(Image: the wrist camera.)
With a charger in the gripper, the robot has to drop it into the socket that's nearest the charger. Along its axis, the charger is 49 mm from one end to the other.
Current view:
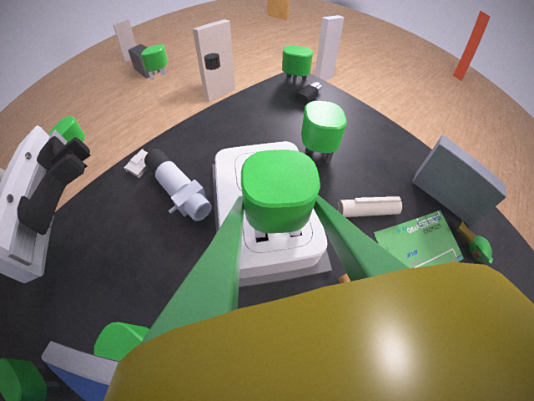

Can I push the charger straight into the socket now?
No. Twist the charger 6.2° counterclockwise, as seen from its top. Then slide it straight in.
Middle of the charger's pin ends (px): (276, 220)
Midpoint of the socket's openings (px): (276, 222)
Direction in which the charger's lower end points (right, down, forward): [-0.01, 0.53, 0.85]
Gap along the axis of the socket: 1.8 mm
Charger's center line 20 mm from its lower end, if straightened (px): (277, 204)
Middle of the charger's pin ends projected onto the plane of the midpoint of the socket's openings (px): (276, 221)
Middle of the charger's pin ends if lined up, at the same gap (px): (276, 220)
